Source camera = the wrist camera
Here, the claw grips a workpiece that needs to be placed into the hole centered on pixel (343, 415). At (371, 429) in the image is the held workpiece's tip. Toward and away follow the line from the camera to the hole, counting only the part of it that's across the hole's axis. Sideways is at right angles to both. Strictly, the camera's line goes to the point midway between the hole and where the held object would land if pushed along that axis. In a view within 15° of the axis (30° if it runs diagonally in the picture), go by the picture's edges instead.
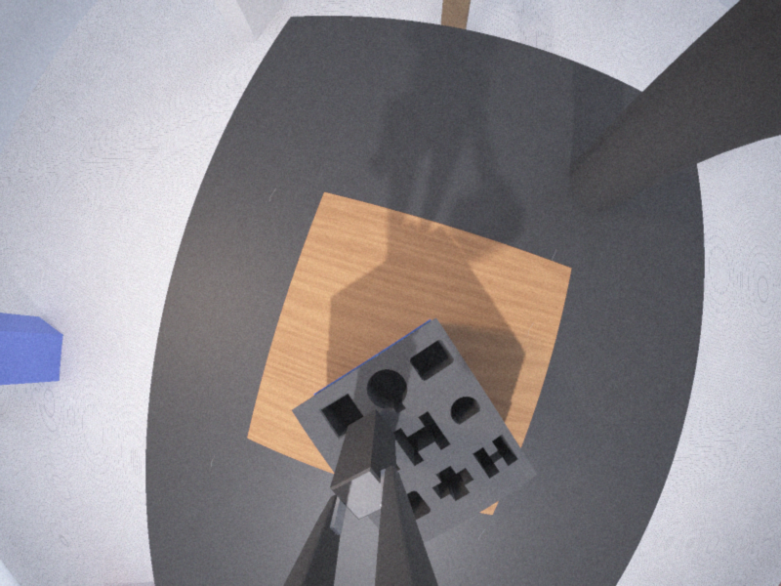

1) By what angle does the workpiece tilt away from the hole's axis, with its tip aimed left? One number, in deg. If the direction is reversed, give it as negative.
6
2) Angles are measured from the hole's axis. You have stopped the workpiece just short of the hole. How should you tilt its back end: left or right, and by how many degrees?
Left, 6°
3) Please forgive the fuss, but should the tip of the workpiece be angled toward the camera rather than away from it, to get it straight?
No
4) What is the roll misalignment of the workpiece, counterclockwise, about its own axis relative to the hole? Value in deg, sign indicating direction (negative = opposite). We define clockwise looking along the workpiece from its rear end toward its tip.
0
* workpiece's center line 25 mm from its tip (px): (369, 445)
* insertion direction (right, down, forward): [0.04, 0.12, 0.99]
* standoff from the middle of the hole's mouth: 3.1 mm
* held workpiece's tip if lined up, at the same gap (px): (342, 417)
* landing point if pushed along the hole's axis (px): (372, 428)
